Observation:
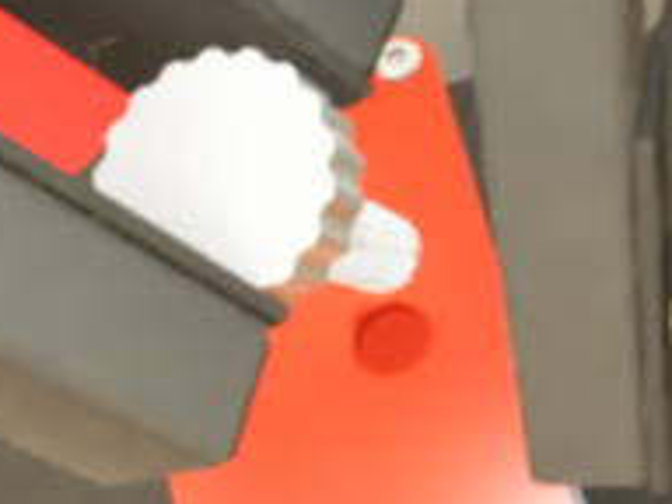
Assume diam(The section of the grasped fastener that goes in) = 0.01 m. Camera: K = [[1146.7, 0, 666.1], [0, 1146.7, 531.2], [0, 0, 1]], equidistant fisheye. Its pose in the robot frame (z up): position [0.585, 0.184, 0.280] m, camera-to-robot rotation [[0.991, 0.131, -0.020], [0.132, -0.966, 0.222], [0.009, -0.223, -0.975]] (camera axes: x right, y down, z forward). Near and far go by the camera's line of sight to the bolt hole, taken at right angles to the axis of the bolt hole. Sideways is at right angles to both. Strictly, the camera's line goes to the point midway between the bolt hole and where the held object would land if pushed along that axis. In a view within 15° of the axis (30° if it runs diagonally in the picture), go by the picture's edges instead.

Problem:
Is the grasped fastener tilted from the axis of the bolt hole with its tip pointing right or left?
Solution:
Right

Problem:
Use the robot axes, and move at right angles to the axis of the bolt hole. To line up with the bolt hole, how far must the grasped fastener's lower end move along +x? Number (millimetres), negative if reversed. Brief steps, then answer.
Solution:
Move right ≈ -4.0 mm, along [0.80, 0.60, 0.00]
Move farther from the camera ≈ -4.0 mm, along [-0.60, 0.80, 0.00]
x: -4.0 × 0.8 + -4.0 × -0.6 = -0.8 mm
=> -0.8

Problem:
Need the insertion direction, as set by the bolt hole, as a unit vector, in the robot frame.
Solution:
[0.00, 0.00, -1.00]

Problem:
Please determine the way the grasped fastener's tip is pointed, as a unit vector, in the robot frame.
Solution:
[0.06, 0.32, -0.95]

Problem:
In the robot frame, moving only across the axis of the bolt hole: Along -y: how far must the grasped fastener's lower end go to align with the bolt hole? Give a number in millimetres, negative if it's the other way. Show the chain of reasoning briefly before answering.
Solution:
Move right ≈ -4.0 mm, along [0.80, 0.60, 0.00]
Move farther from the camera ≈ -4.0 mm, along [-0.60, 0.80, 0.00]
y: -4.0 × 0.6 + -4.0 × 0.8 = -5.6 mm
=> 5.6

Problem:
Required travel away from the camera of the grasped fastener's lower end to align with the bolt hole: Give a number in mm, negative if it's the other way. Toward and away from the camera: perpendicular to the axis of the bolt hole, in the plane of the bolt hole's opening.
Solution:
-4.0

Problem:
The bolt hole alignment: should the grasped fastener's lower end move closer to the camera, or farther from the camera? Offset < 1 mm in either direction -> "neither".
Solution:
Closer

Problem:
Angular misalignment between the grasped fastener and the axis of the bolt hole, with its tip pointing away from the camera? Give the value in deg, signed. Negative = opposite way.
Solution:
13
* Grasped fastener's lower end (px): [383, 254]
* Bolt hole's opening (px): [389, 334]
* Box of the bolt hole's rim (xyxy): [351, 298, 427, 370]
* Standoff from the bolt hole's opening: 12.8 mm
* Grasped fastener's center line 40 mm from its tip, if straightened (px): [294, 69]
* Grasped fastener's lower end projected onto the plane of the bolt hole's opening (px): [403, 296]
